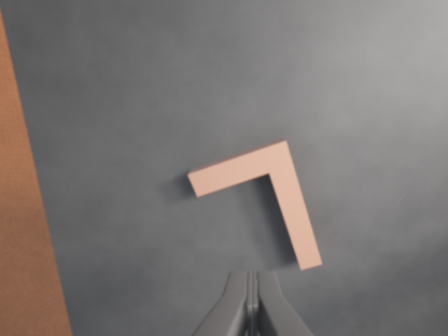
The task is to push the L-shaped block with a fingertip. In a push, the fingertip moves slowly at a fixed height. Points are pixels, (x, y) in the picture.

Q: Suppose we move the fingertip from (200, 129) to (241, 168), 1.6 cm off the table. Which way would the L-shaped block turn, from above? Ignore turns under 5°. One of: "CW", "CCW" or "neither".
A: neither
